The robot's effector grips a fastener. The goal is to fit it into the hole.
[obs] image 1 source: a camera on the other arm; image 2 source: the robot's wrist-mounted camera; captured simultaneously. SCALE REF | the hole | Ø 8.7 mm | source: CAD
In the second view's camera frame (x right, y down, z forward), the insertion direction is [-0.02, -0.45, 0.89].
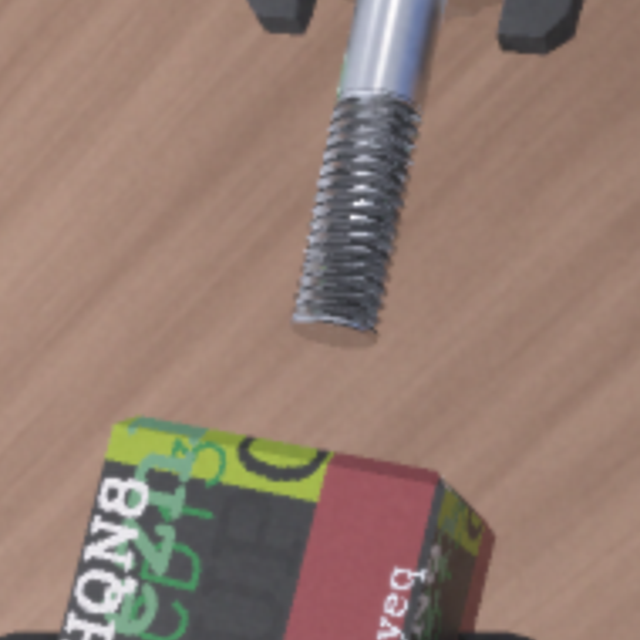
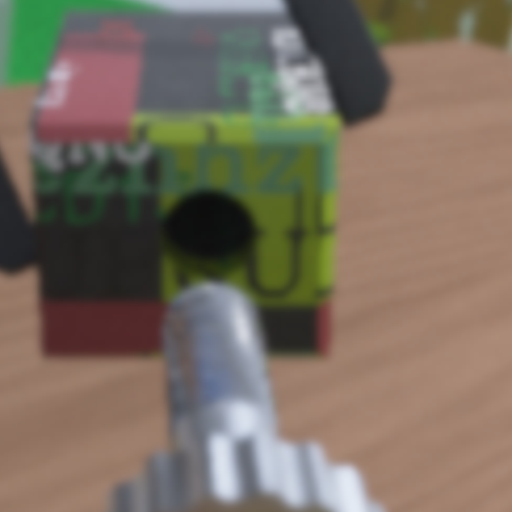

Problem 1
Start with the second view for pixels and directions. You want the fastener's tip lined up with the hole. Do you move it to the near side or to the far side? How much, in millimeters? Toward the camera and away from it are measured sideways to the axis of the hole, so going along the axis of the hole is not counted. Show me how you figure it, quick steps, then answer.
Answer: The second view: tip at [211, 326], hole at [208, 235]
The first view: tip at [332, 335], hole at [290, 460]
Let g be the gap along the axis, d the offset away from the second view's camera, and s the offset to the right in the second view
s ≈ 0.1 mm
In the second view it looks 7.4 mm out along the axis: 0.38 g + 0.93 d = 7.4
In the first view it looks 11.2 mm out along the axis: 0.99 g - 0.13 d - 0.05 s = 11.2
Solving: g = 11.7 mm, d = 3.2 mm
Final answer: Near side, 3.2 mm

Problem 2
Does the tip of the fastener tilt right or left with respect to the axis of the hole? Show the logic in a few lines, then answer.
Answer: Tip at [211, 326]
20 mm back along its center line: [225, 449]
If it were straight, that would be at [213, 449]
The difference has a component of 11.6 px right
At about 14.31 px/mm, that's 11.6 / 14.31 = 0.8 mm
Its tail end leans asin(0.8 / 20) = 2° that way, so its tip points left
Final answer: Left

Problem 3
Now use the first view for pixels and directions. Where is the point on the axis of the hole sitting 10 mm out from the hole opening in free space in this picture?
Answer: [318, 343]

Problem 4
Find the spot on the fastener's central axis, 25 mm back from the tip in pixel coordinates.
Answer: [388, 60]

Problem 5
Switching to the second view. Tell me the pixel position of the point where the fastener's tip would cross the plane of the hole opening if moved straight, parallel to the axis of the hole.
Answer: [210, 269]

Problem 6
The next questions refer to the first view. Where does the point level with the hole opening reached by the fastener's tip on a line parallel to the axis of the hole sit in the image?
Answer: [300, 468]

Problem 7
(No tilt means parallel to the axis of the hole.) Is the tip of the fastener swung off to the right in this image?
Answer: Yes.
